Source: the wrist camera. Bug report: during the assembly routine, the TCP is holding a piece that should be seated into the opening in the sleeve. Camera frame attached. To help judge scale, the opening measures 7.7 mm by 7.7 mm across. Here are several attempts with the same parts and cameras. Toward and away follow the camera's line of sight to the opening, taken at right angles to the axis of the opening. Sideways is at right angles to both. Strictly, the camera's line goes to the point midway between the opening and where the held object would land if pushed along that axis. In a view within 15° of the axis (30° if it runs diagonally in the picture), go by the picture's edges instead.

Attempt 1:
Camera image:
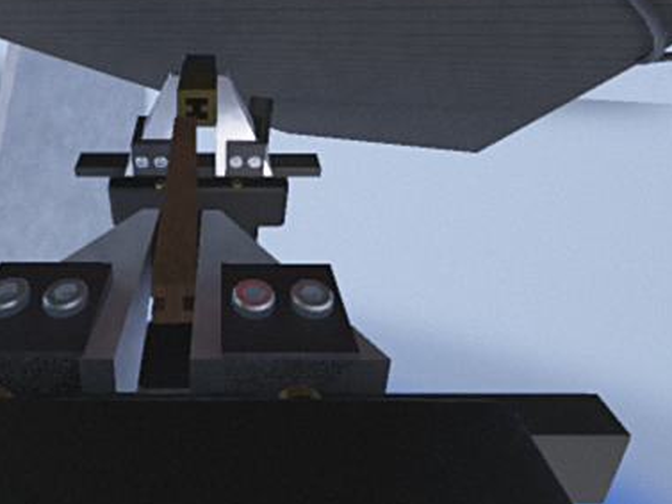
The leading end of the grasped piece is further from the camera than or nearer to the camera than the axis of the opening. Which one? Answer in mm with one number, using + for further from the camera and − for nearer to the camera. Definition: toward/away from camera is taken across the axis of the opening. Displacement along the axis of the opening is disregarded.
+3.9
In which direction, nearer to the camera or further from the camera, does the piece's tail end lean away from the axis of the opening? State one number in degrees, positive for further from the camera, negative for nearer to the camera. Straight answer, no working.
-2
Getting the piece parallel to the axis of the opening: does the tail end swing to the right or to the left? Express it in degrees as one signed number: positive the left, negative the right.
+1
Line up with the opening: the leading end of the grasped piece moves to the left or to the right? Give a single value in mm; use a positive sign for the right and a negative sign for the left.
+3.1
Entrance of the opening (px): (196, 108)

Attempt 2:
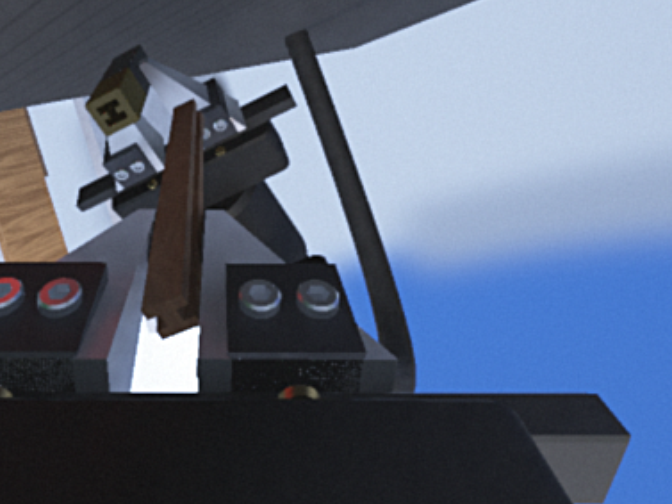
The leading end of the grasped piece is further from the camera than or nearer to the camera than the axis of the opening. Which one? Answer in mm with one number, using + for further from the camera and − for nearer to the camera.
-10.1
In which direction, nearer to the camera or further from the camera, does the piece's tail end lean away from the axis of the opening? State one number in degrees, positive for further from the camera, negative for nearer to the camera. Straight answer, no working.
0
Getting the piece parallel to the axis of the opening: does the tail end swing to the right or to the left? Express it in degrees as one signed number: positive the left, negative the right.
0
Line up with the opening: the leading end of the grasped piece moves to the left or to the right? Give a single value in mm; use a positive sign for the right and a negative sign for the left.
-24.2
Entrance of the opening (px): (112, 112)

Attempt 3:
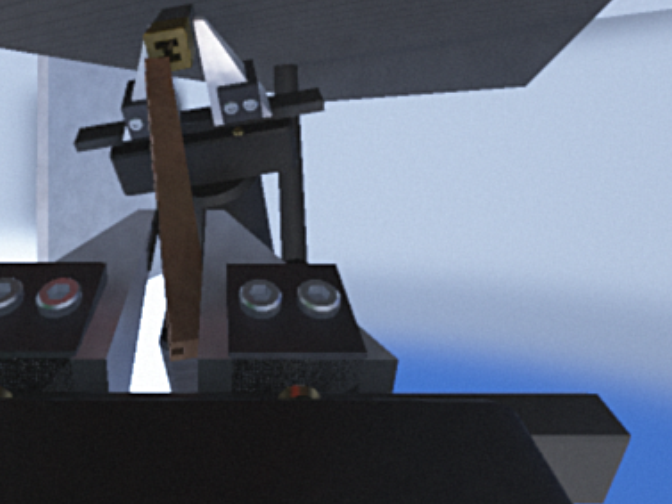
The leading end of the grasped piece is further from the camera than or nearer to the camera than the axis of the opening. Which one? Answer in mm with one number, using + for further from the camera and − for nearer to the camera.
+2.8
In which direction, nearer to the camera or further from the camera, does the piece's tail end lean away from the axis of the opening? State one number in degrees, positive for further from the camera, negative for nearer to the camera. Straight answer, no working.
+15
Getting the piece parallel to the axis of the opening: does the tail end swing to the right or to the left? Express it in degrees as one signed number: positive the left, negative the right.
+18
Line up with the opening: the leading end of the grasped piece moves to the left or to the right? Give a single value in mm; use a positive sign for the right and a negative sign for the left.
+1.2
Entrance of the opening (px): (167, 51)

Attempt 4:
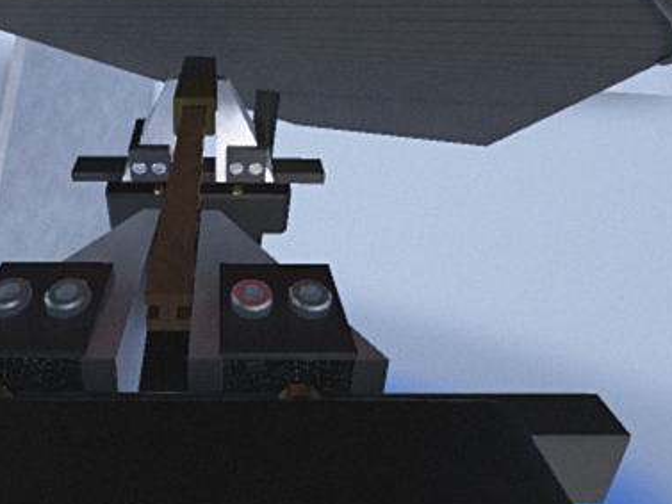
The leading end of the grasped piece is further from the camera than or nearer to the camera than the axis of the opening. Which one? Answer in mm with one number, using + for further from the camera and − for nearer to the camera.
0.0
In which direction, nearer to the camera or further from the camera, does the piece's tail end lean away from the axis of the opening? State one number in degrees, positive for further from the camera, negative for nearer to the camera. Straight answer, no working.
0
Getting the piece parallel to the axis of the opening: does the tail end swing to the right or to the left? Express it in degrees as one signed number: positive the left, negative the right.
0
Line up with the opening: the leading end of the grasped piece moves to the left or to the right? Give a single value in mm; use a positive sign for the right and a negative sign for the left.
0.0
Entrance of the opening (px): (194, 117)

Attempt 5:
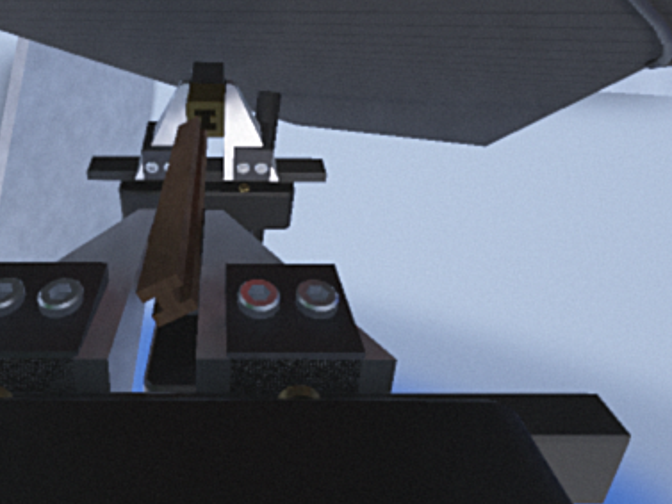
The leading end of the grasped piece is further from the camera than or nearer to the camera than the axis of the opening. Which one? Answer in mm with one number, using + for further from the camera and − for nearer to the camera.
-0.7
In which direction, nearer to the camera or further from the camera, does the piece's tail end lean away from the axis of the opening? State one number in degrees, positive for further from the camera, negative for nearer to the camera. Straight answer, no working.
-4
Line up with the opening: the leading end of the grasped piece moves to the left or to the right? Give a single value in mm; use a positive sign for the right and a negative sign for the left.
+3.9
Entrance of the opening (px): (205, 120)

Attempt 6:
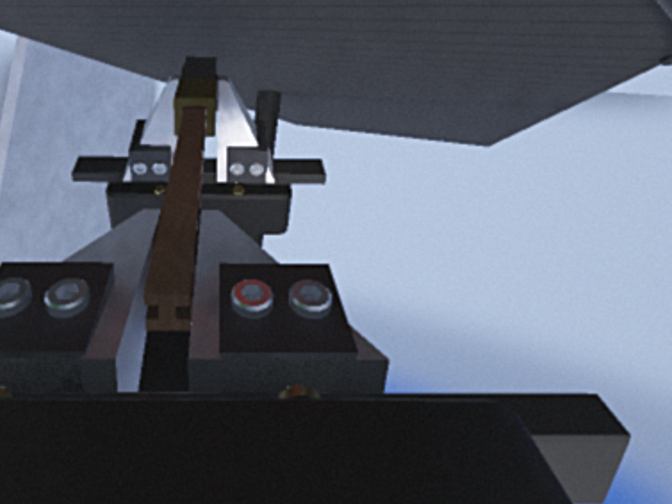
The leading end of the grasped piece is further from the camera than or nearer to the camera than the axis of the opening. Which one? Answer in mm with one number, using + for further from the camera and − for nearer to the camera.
0.0
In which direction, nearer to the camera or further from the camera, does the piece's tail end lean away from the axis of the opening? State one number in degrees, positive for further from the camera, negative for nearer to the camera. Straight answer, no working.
0
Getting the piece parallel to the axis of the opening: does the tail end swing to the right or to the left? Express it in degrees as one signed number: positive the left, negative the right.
0
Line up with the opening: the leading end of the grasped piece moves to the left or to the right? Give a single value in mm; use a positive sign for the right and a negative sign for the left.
-0.2
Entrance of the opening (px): (194, 117)

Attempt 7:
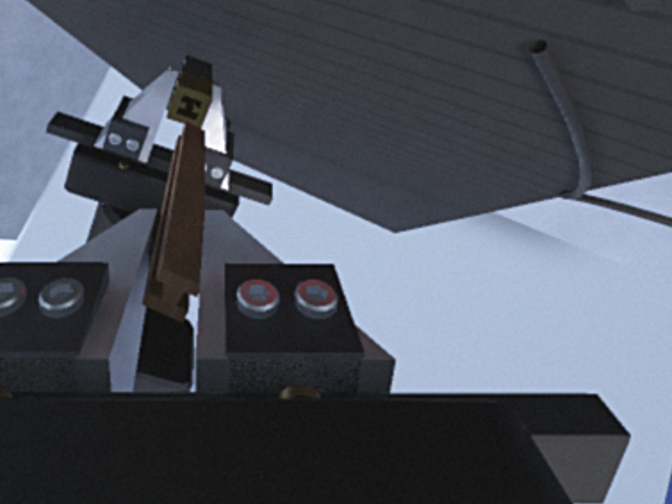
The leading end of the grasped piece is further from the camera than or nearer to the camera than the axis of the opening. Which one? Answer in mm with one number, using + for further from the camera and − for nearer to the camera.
+3.5
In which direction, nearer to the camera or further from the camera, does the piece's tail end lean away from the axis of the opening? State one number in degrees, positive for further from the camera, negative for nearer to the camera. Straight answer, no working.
-4
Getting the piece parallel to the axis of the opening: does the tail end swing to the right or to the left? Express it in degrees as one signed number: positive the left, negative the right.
0
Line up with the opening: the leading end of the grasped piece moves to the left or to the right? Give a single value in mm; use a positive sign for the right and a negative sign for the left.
-1.9
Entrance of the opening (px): (189, 107)

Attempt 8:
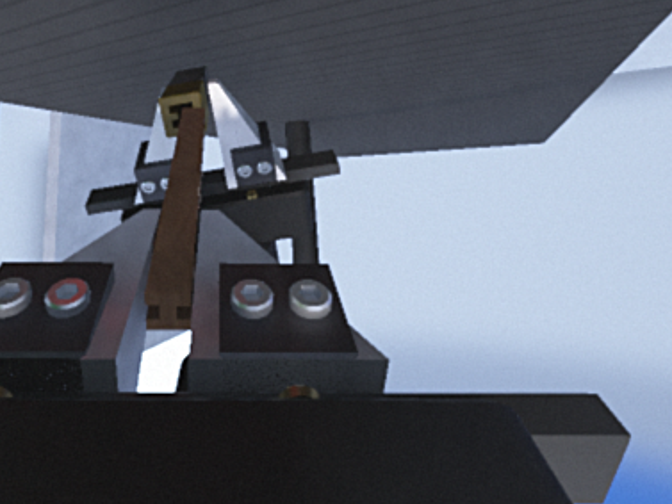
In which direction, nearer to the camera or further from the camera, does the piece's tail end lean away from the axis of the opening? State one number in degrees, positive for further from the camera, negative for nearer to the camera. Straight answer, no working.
+6
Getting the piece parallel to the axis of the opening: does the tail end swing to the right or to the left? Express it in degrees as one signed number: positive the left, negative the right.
+3
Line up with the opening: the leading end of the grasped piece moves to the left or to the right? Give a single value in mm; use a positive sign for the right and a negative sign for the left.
-3.9
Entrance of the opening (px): (182, 115)
